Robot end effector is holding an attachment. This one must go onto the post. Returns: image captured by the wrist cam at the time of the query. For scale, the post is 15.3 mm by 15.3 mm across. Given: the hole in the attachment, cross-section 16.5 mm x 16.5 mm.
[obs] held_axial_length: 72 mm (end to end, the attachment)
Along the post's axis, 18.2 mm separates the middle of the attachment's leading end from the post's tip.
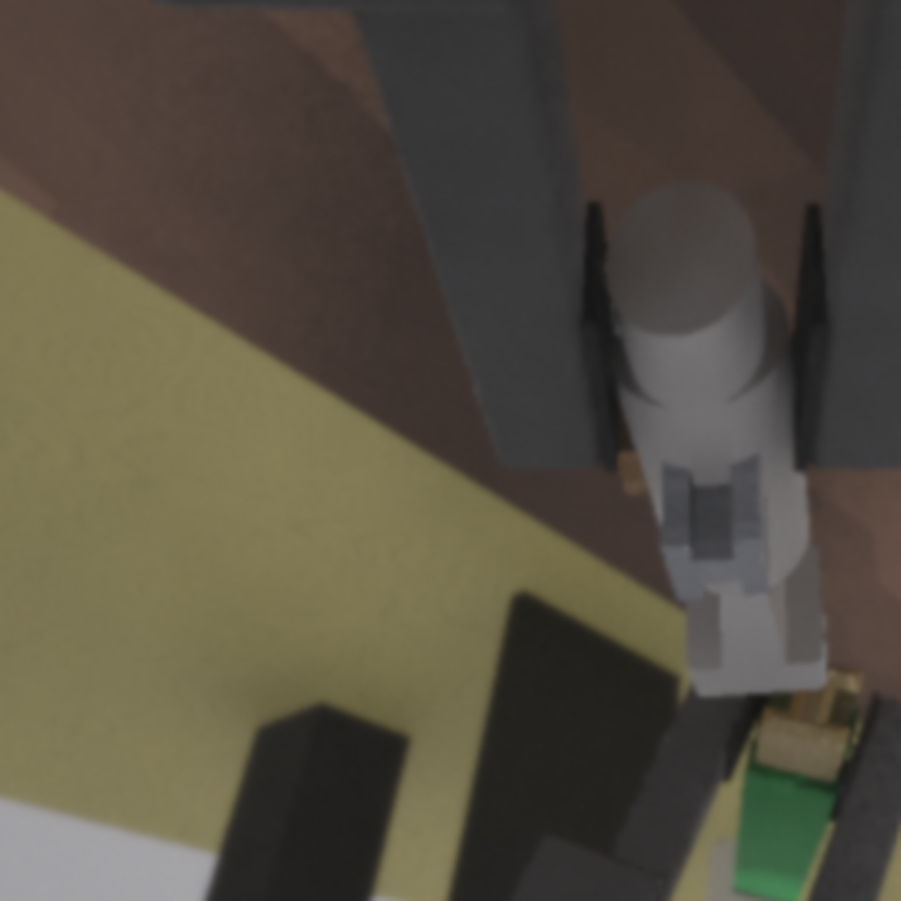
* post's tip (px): [813, 695]
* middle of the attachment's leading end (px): [759, 635]
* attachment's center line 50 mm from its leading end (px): [714, 420]
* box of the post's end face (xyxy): [776, 659, 850, 731]
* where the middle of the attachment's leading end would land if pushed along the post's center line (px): [755, 682]

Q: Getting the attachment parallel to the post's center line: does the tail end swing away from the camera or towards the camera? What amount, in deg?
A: towards, 1 degree

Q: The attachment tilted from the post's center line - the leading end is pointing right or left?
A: right

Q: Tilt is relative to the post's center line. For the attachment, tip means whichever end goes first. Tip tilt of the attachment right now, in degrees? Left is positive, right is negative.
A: -9°

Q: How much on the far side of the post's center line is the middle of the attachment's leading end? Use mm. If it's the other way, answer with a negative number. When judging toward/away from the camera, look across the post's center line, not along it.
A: 0.7

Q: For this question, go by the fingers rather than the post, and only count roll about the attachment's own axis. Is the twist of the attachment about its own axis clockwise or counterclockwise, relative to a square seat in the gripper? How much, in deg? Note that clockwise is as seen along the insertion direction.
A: 0 degrees

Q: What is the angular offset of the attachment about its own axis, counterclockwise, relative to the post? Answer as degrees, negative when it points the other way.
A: 16

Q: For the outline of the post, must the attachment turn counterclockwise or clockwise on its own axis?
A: clockwise

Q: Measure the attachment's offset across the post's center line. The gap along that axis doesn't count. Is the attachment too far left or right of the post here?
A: left

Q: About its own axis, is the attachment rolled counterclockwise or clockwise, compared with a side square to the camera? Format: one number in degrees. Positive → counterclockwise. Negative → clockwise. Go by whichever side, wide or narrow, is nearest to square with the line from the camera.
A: -9
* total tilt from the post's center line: 9 degrees
